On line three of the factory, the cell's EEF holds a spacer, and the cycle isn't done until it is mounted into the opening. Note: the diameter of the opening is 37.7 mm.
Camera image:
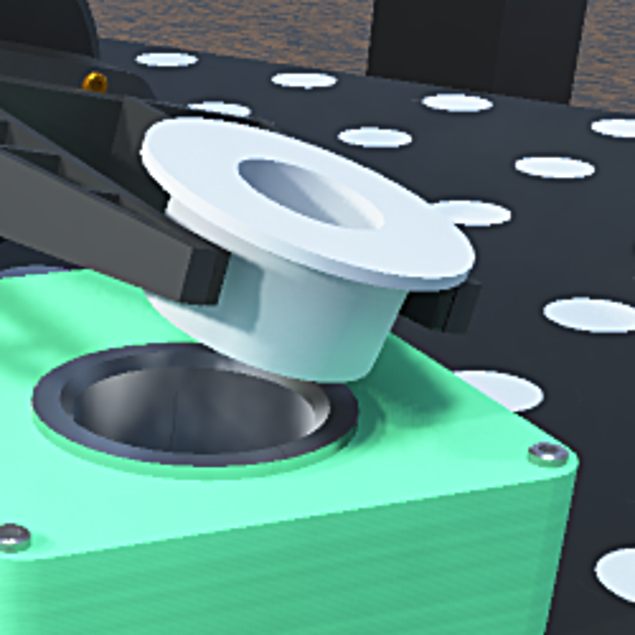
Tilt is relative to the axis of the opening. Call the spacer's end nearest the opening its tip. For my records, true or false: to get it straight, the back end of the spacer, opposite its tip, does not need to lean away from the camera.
False
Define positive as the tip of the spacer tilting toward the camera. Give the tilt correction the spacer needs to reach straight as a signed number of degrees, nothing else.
2
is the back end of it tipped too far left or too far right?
right
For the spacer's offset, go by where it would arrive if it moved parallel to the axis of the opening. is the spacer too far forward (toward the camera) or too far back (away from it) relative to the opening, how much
too far back, 1.6 mm
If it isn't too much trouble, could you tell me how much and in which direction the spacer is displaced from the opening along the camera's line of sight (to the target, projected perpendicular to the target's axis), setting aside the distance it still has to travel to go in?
1.6 mm away from the camera
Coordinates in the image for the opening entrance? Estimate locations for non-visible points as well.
[193, 399]
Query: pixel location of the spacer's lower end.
[257, 318]
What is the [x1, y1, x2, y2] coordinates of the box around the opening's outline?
[72, 355, 315, 448]
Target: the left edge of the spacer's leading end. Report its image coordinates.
[141, 277]
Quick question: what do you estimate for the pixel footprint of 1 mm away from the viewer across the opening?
2.5
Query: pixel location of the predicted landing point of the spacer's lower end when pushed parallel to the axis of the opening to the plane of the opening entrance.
[250, 398]
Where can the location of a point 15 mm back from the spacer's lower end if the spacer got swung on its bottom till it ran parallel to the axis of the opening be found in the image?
[265, 219]
